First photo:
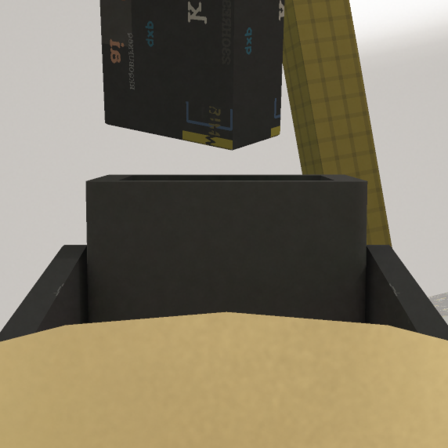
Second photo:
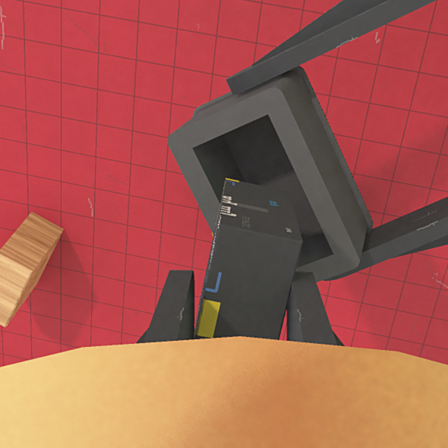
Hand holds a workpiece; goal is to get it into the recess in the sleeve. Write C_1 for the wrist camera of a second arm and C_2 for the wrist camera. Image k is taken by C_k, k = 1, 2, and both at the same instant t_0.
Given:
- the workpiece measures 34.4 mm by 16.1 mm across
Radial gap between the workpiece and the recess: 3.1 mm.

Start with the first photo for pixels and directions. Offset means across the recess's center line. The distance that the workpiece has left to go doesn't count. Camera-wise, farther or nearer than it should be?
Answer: Farther

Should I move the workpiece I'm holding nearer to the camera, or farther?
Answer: I should move it nearer.
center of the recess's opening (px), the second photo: (263, 201)

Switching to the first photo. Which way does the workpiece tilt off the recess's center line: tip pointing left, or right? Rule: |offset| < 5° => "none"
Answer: none

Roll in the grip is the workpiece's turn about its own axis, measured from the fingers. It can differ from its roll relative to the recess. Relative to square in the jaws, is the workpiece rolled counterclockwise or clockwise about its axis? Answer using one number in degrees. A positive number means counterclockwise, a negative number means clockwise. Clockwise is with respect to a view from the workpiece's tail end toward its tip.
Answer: -11
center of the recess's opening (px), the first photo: (226, 177)

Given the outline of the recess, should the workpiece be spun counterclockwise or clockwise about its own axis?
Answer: counterclockwise
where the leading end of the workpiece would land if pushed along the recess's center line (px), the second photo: (250, 236)

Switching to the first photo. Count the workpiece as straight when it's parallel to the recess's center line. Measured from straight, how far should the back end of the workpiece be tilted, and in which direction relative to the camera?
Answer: 14°, away from the camera

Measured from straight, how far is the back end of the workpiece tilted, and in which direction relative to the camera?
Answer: 14°, toward the camera
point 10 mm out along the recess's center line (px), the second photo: (255, 213)
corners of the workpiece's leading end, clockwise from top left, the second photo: (225, 177), (288, 191), (258, 317), (198, 305)
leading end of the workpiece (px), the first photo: (190, 130)

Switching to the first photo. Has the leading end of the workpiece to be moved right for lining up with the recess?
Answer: yes

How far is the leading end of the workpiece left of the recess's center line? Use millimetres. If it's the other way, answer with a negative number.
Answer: 7.4
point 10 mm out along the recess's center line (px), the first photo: (226, 127)
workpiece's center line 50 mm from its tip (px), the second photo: (242, 314)
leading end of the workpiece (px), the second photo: (242, 249)
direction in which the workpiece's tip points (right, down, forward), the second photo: [0.00, -0.22, 0.98]
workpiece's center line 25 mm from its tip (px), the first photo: (189, 6)
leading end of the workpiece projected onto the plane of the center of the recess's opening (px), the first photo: (190, 176)

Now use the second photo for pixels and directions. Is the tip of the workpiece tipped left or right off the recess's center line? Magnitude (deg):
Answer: left, 12°

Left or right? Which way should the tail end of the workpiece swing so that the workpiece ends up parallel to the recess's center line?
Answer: left
